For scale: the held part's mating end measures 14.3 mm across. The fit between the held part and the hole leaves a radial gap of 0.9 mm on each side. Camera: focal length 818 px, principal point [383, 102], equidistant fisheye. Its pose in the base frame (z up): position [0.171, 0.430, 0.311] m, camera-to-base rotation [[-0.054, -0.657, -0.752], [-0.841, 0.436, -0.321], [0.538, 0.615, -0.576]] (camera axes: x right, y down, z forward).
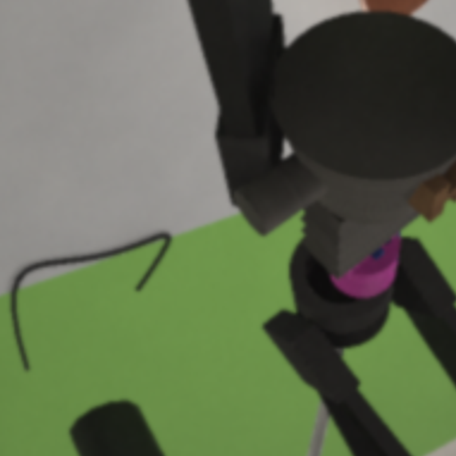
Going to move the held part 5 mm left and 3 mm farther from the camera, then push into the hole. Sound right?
No. Tilt the held part's rear end 3° closer to the camera, pivoting on its tip. Then make that move, and slide it straight in.

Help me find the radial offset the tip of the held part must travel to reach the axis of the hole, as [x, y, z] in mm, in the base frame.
[0.8, 2.4, -4.7]

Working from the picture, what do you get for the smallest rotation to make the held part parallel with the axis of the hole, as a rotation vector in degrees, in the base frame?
[-1, -2, 3]

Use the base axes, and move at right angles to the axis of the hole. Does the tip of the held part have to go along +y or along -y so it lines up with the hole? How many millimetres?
+y, 2 mm
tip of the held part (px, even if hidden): [362, 268]
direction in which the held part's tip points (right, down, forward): [-0.06, 0.60, 0.80]
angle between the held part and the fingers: 3°
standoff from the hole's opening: 8 mm
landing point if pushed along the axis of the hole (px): [362, 281]
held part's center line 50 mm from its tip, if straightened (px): [365, 152]
